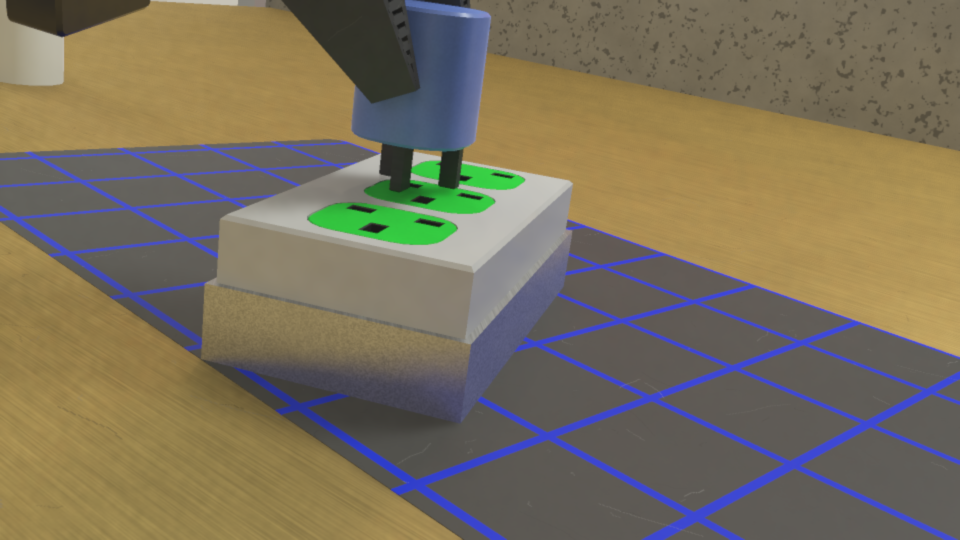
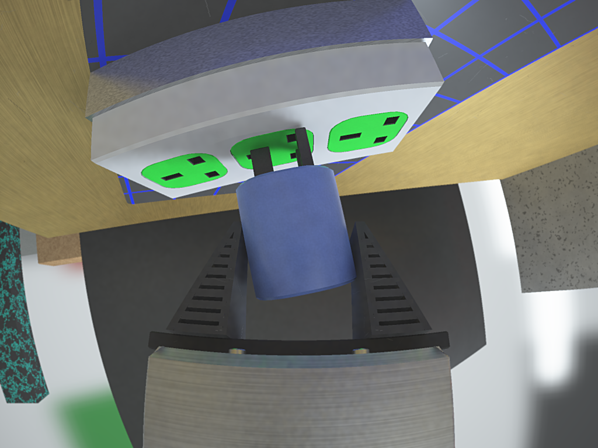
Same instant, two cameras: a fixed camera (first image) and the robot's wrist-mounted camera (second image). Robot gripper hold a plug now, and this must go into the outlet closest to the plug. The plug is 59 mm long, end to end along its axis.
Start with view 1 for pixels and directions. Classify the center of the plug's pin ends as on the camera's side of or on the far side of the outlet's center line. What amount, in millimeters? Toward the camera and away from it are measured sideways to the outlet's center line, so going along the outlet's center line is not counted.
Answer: far side, 4.8 mm
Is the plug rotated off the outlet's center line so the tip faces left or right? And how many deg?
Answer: 0°
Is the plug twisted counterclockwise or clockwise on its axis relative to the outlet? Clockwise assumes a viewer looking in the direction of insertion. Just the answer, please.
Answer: clockwise
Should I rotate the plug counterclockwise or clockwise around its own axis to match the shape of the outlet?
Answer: counterclockwise
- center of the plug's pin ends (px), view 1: x=408, y=186
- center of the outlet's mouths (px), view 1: x=430, y=195
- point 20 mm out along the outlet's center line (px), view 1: x=437, y=136
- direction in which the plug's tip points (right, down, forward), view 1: [-0.13, 0.95, 0.30]
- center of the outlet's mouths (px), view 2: x=274, y=151
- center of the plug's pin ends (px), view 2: x=277, y=145
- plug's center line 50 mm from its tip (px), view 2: x=301, y=265
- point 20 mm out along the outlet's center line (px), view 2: x=282, y=194
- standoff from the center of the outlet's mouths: 1.2 mm
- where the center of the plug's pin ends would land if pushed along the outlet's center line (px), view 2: x=276, y=143
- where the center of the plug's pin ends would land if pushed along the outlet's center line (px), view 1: x=407, y=189
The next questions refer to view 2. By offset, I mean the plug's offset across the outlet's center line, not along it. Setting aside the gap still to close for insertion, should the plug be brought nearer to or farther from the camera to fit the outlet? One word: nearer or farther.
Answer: farther
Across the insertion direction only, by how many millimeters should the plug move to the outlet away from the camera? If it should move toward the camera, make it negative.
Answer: +9.0 mm
